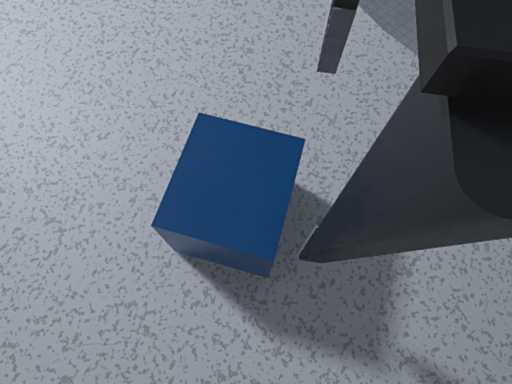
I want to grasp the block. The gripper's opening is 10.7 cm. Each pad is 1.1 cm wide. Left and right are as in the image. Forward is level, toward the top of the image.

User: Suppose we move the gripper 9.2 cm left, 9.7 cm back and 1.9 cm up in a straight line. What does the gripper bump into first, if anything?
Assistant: Nothing
